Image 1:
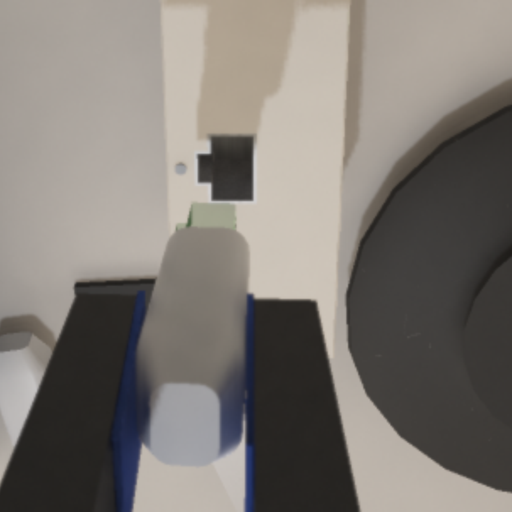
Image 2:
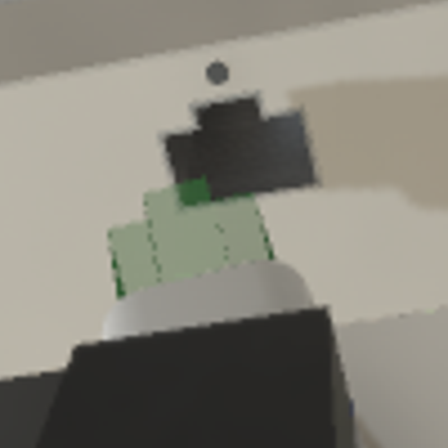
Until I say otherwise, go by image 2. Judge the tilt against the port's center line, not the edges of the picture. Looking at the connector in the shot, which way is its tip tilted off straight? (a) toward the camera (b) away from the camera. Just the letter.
b
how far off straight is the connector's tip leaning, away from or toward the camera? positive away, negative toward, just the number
+5°
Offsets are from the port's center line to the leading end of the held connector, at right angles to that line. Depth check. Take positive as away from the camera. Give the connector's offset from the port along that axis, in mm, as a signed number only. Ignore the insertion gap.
-1
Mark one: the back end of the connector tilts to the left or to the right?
right
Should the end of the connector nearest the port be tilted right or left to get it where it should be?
right
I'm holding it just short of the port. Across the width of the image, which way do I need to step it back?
To the right.
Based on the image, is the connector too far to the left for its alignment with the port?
Yes
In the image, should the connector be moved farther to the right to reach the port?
Yes
